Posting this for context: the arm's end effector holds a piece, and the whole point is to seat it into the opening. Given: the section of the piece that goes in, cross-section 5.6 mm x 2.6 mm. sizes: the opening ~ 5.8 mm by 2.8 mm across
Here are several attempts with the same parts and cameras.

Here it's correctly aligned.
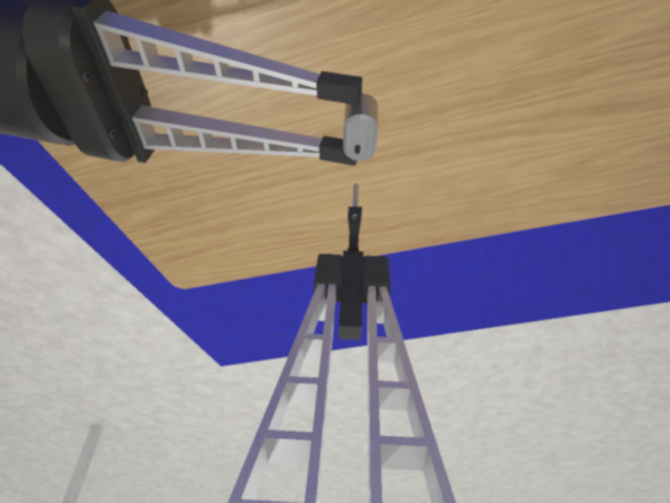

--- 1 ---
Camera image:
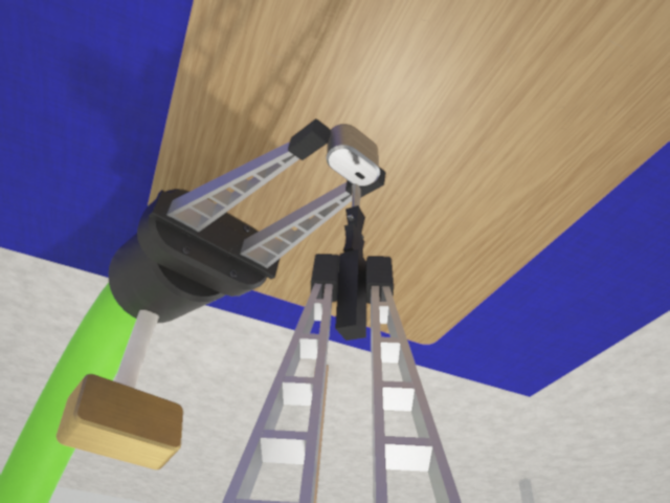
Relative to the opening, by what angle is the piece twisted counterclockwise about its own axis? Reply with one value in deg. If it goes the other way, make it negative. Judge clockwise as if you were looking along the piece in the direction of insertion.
-23.7
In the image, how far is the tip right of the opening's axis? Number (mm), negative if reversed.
-1.6
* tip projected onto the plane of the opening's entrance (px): [356, 170]
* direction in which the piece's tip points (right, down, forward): [0.05, -0.79, 0.61]
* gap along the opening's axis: 11.1 mm

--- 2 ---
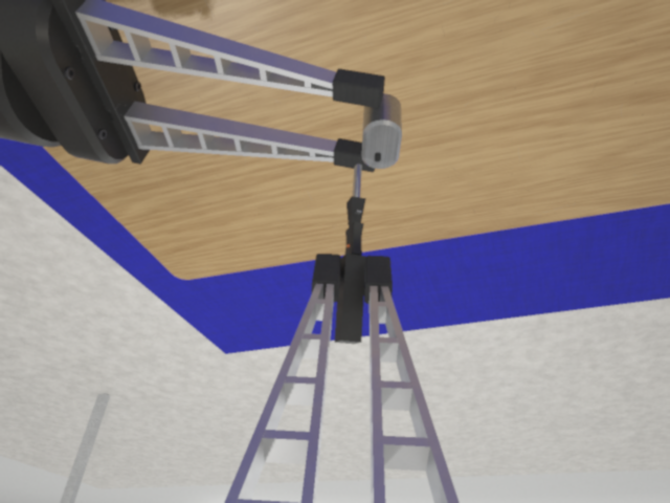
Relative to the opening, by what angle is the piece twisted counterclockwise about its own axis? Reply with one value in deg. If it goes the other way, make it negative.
-15.2
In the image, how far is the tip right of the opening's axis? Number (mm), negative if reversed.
-8.1
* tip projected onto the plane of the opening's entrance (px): [358, 156]
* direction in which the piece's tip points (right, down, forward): [0.07, -0.96, 0.27]
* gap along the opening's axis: 5.6 mm

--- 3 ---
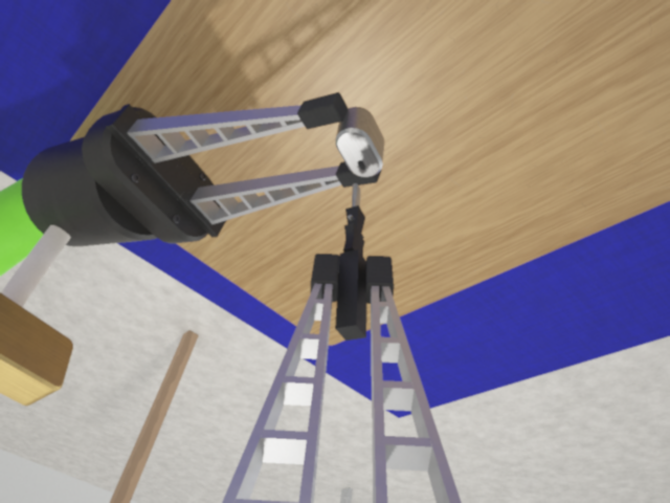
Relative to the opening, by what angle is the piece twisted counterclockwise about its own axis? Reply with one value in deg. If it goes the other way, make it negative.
-3.8
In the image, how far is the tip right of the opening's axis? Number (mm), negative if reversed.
-0.8
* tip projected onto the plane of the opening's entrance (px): [358, 175]
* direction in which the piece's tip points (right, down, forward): [0.05, -0.79, 0.61]
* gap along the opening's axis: 7.8 mm

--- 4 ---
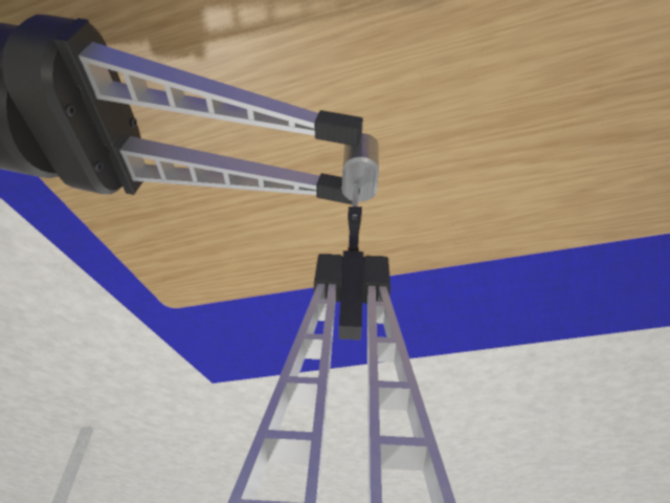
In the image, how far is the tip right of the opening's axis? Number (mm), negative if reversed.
-0.4
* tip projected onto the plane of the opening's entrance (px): [356, 185]
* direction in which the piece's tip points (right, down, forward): [0.05, -0.79, 0.61]
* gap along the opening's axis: 1.3 mm

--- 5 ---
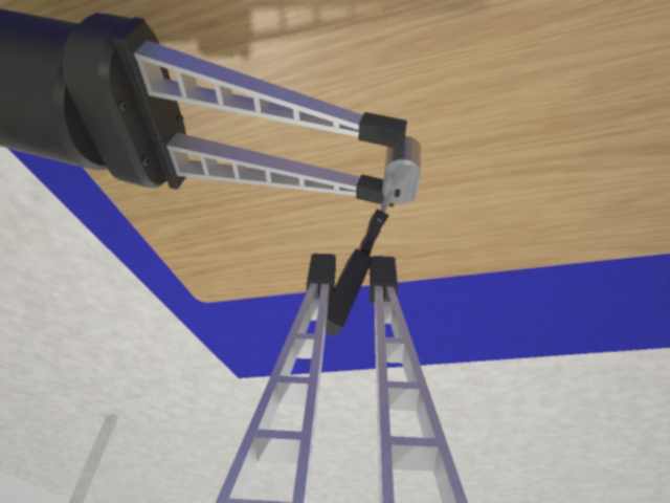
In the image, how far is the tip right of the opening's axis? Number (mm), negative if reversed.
-3.0
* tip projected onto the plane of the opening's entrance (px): [391, 185]
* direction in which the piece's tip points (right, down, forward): [0.37, -0.73, 0.58]
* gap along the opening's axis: 5.0 mm

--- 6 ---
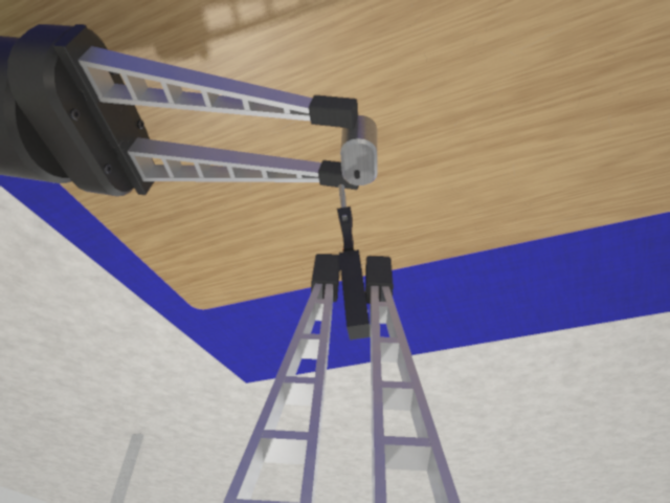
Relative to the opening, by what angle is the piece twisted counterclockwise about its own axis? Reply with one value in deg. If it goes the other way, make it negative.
3.1
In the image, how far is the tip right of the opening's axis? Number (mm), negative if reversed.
-6.6
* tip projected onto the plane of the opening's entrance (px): [342, 179]
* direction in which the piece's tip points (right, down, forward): [-0.08, -0.78, 0.62]
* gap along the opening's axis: 5.9 mm

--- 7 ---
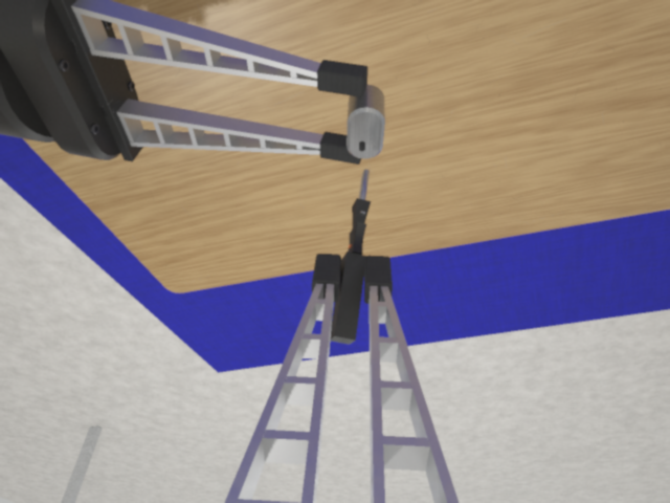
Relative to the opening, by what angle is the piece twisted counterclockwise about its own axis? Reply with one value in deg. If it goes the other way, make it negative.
-13.7
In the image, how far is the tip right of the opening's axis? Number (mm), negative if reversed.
1.9
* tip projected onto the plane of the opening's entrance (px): [366, 153]
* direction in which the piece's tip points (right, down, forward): [0.14, -0.92, 0.37]
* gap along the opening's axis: 11.9 mm
